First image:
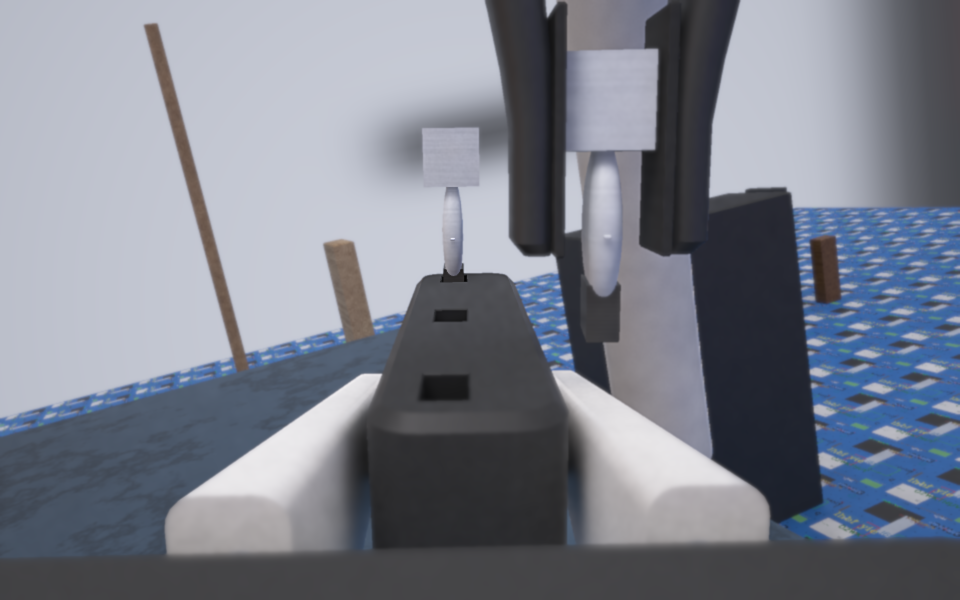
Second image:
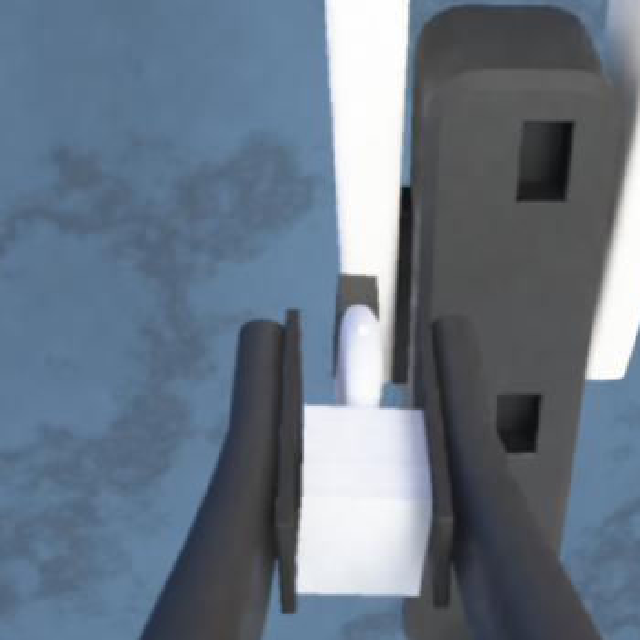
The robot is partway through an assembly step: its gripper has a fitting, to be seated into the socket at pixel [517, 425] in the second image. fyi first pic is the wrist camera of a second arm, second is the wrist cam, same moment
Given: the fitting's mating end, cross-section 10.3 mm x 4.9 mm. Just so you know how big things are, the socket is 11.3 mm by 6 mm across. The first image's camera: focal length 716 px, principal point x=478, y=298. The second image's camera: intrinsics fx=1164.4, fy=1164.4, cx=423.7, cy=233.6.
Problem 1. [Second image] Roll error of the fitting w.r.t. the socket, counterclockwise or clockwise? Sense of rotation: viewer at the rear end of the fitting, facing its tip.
Clockwise
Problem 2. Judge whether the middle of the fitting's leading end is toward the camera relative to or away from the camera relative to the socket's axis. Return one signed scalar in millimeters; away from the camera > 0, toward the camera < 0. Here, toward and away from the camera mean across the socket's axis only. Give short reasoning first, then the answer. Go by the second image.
The second image: tip at x=354, y=305, socket at x=517, y=425
The first image: tip at x=598, y=334, socket at x=450, y=314
Let g be the gap along the axis, d the offset away from the second image's camera, and s the offset to the right in the second image
s ≈ -19.8 mm
In the second image it looks -19.0 mm out along the axis: 0.68 g + 0.73 d + 0.06 s = -19.0
In the first image it looks -3.5 mm out along the axis: 0.98 g + 0.21 d - 0.02 s = -3.5
Solving: g = 1.6 mm, d = -25.9 mm
Final answer: -25.9
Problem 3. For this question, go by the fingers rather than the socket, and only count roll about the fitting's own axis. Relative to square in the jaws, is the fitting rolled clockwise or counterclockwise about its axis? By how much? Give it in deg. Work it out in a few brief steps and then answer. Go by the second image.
Across its tip, its midline runs from x=336, y=304 to x=372, y=306
Square in the fingers, that would run from x=336, y=305 to x=372, y=304
So it's rolled about 5° clockwise
Final answer: Clockwise, 5°
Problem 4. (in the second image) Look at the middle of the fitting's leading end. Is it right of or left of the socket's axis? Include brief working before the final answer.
Tip at x=354, y=305, socket at x=517, y=425
Gap along the axis ≈ 1.3 mm
Pushed straight in, it lands at x=354, y=299
Its miss has a component of 145.5 px left
Scale that way ≈ 7.33 px/mm
Offset = 145.5 / 7.33 = 19.8 mm
Final answer: Left
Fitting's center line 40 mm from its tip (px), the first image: x=603, y=64
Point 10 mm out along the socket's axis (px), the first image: x=449, y=261
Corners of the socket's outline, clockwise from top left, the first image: x=436, y=309, x=466, y=308, x=467, y=321, x=433, y=321
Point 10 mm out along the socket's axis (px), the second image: x=527, y=476
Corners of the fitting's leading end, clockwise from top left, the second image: x=339, y=273, x=376, y=275, x=369, y=335, x=334, y=334
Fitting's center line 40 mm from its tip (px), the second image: x=362, y=540
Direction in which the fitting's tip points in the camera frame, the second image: [-0.07, -0.54, 0.84]
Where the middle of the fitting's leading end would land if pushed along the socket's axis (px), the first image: x=598, y=342
